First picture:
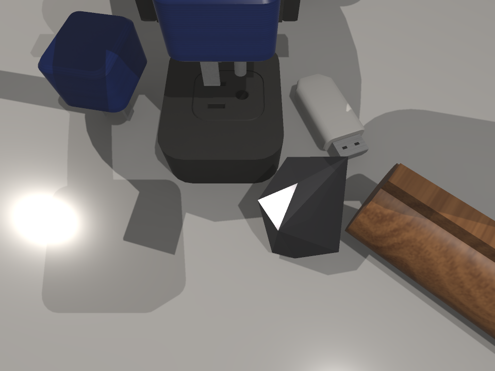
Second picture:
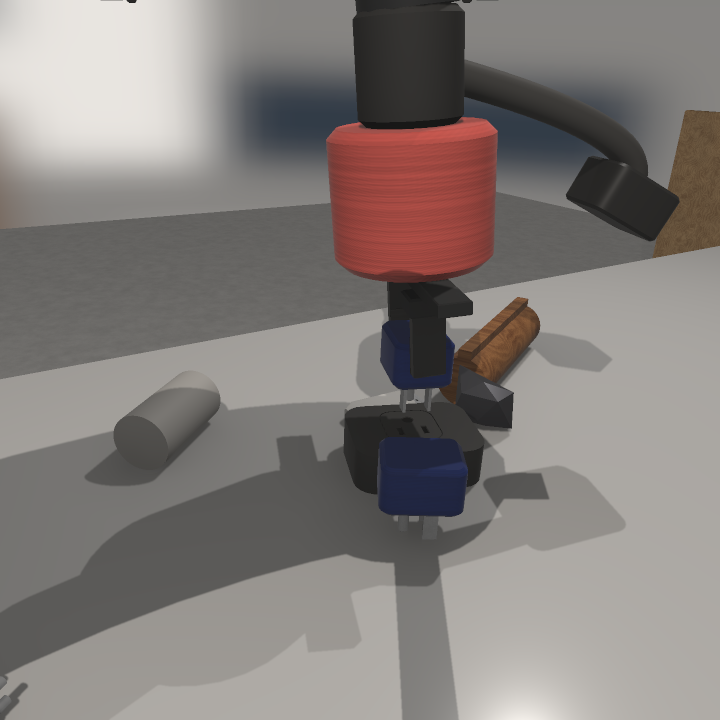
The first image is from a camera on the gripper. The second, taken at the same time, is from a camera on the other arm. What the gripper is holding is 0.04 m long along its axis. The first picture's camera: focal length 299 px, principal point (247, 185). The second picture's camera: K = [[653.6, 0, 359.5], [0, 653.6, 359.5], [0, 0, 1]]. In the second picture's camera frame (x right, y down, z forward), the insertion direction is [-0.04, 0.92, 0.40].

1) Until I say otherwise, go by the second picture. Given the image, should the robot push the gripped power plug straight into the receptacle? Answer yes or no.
Yes. It's lined up and straight, so slide it straight in.
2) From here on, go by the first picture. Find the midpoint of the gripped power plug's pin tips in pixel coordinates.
(225, 73)
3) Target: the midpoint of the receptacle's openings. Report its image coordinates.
(228, 94)
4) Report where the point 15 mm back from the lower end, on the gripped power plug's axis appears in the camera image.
(223, 40)
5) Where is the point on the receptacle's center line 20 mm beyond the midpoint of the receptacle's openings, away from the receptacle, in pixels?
(225, 56)
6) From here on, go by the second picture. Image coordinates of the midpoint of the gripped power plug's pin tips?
(412, 404)
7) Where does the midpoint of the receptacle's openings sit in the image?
(410, 425)
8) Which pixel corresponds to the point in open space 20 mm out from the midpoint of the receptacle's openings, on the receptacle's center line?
(413, 390)
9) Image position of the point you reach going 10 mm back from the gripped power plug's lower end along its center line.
(413, 386)
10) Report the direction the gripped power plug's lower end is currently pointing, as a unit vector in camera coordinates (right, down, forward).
[-0.04, 0.92, 0.40]
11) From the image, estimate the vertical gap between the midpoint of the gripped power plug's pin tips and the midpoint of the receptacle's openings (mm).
12
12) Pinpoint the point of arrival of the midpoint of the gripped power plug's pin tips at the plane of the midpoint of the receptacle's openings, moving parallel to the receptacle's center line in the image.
(410, 425)
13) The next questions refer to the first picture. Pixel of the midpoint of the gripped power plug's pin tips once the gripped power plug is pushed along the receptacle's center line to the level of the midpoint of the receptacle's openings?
(227, 94)
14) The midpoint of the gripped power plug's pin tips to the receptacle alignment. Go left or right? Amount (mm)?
0 mm
